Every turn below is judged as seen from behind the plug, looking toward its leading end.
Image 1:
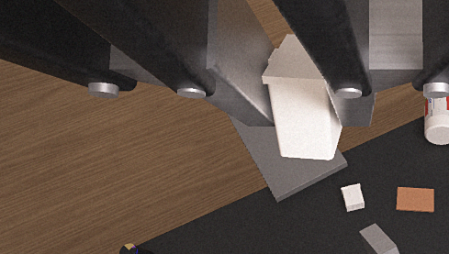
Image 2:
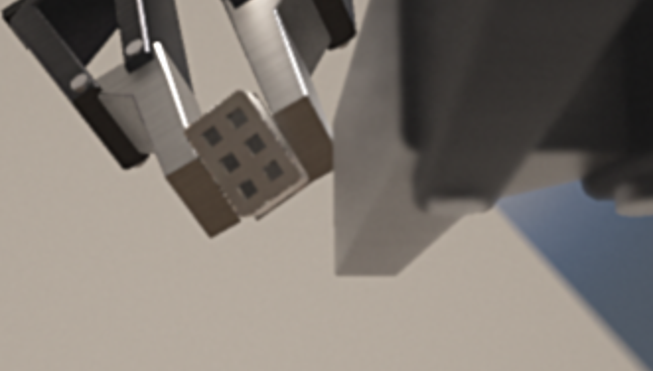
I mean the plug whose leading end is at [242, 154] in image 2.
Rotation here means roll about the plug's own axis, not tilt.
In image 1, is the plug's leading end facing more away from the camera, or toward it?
away
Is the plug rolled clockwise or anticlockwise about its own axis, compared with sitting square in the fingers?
clockwise
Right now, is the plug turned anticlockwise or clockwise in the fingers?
clockwise
